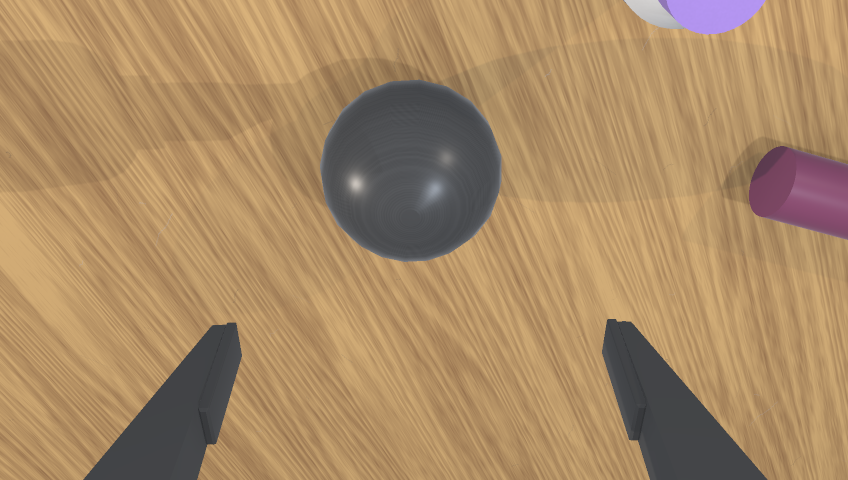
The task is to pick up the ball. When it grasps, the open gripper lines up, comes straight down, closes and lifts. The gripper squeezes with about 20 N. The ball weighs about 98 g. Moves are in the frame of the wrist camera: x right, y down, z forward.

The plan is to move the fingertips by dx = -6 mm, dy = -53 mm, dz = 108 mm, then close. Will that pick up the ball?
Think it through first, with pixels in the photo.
Open fingertips: [296, 150] and [516, 148]
Their height above the table: 42 mm
Way in: clear.
The fingers overlap it by 25 mm from their tips.
Width at the pads: 62 mm
Once gripped, the pads press on it about 20° from head-on.
Weight: about 98 g
Center of mass: [411, 171], 13 mm horizontally from the middle of where it's gripped
The pads can hold that.
Answer: Yes.
